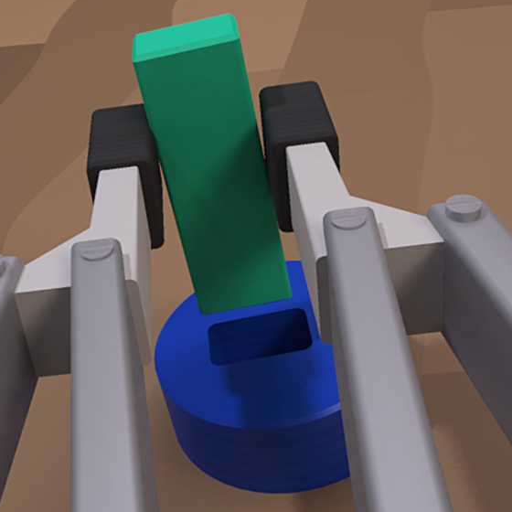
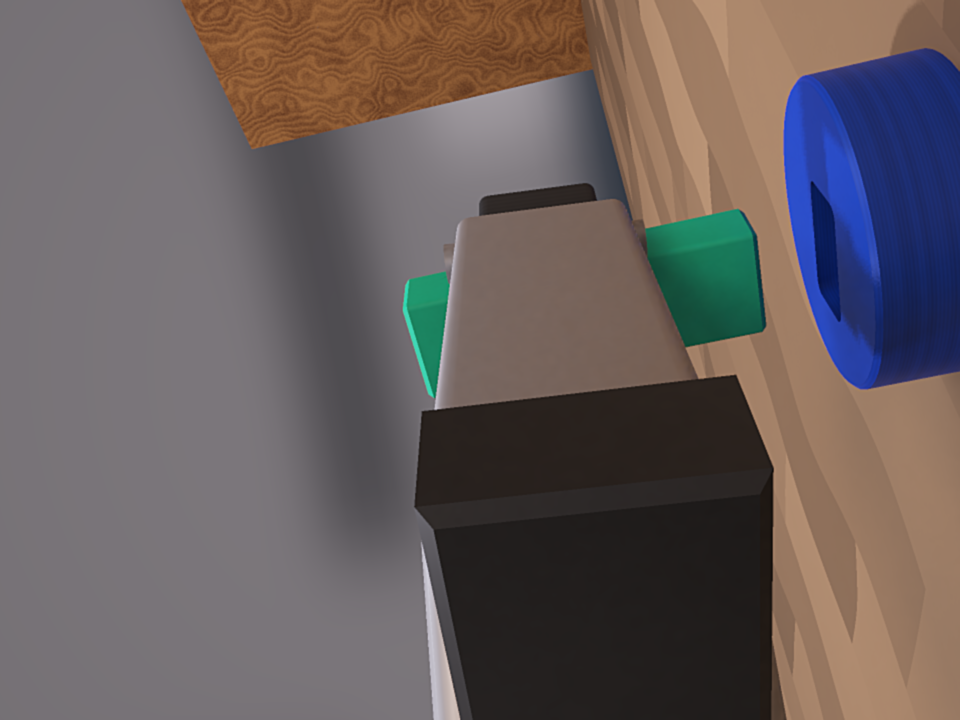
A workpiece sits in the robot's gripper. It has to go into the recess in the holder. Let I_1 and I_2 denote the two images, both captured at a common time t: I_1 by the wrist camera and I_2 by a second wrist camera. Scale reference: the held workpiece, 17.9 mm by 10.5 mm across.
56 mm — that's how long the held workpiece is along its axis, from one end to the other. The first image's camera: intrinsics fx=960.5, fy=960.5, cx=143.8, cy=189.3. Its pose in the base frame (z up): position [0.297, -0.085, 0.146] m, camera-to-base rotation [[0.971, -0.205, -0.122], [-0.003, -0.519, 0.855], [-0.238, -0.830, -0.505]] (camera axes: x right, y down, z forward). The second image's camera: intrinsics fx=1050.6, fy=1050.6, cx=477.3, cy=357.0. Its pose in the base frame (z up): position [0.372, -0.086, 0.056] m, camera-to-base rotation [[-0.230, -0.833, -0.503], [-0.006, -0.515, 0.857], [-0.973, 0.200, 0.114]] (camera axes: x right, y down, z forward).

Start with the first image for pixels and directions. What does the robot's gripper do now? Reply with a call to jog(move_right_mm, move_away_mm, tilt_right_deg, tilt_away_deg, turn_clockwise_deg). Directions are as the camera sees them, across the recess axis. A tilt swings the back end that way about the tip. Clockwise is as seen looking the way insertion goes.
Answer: jog(0.8, -0.6, 0, 0, 0)
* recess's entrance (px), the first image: (258, 336)
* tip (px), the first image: (244, 293)
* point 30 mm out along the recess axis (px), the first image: (229, 214)
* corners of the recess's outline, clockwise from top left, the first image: (207, 325), (304, 306), (314, 348), (210, 367)
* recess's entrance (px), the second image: (825, 251)
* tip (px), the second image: (755, 269)
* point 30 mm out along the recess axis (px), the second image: (637, 291)
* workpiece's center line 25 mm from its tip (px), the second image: (600, 301)
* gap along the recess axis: 11.0 mm
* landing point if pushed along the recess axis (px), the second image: (824, 254)
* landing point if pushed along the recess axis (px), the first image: (254, 335)
